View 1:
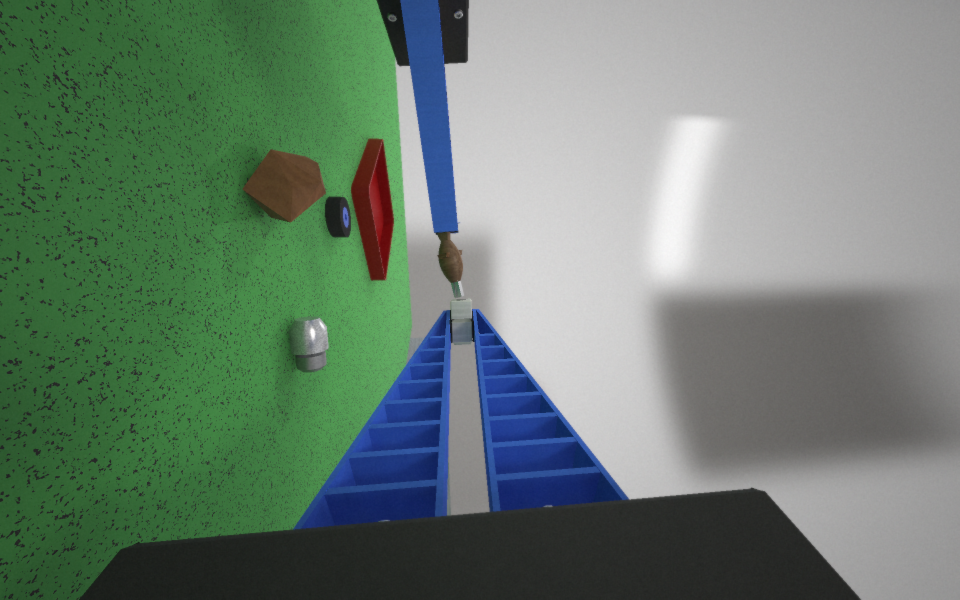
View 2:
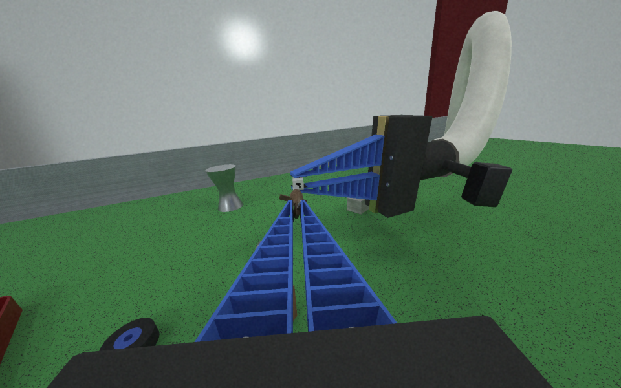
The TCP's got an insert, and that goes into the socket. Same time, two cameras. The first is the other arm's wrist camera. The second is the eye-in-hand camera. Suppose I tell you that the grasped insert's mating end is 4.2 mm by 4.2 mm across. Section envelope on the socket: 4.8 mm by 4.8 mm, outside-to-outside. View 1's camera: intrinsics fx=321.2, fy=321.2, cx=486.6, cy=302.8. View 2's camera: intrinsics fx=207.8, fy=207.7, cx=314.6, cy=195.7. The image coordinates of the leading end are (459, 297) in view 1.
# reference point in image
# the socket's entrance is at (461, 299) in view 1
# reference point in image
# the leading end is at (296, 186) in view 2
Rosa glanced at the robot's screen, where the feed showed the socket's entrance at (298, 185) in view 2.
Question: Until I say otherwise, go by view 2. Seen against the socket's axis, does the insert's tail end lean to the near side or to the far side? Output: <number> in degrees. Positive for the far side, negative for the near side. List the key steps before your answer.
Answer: If it were straight, the insert would be seen about 20° from end-on
It's seen about 32° from end-on
Its tail end leans 32 - 20 = 12° to the far side, so its leading end points to the near side
Answer: 12
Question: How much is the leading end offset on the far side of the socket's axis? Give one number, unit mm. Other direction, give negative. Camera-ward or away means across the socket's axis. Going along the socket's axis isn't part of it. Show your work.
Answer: View 2: leading end at (296, 186), socket at (298, 185)
View 1: leading end at (459, 297), socket at (461, 299)
Let g be the gap along the axis, d the offset away from view 2's camera, and s the offset to the right in view 2
s ≈ -2.2 mm
In view 2 it looks 1.2 mm out along the axis: 0.34 g + 0.94 d + 0.01 s = 1.2
In view 1 it looks 1.6 mm out along the axis: 1.0 g - 0.09 s = 1.6
Solving: g = 1.4 mm, d = 0.8 mm
Answer: 0.8
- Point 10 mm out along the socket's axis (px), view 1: (460, 281)
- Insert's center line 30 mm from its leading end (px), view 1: (446, 243)
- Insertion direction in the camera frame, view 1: [0.03, 0.99, 0.11]
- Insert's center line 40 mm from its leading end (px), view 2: (296, 211)
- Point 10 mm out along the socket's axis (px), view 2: (298, 188)
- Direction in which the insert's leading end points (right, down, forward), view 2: [-0.09, -0.57, 0.82]
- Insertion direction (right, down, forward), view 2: [-0.09, -0.39, 0.92]
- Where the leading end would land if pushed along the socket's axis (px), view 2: (296, 186)
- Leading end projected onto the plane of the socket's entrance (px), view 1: (459, 299)
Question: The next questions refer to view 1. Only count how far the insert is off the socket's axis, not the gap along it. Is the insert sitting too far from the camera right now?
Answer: Yes
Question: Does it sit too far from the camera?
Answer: Yes.
